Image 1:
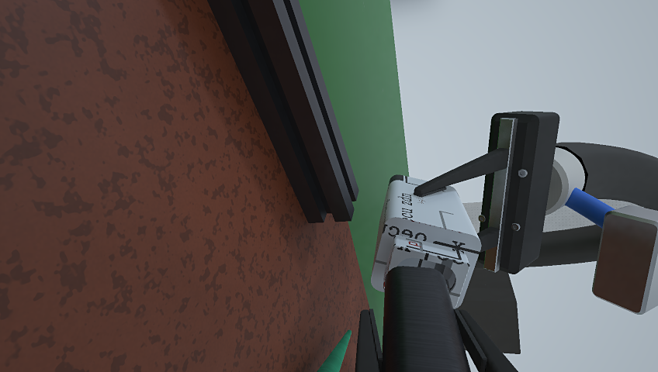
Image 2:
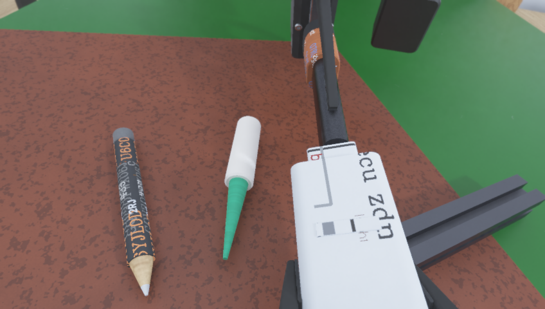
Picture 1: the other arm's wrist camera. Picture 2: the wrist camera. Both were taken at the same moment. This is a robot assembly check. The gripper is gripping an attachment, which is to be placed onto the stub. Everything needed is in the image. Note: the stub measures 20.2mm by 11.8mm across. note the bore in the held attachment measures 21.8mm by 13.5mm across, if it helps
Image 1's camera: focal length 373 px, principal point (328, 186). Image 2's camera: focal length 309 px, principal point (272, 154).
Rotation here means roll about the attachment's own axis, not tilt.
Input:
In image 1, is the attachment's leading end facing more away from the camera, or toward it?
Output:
Toward
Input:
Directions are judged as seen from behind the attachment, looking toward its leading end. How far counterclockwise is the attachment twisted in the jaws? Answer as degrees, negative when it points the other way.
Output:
+11
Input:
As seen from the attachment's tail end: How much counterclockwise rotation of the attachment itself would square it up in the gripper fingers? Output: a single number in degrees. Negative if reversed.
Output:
-11
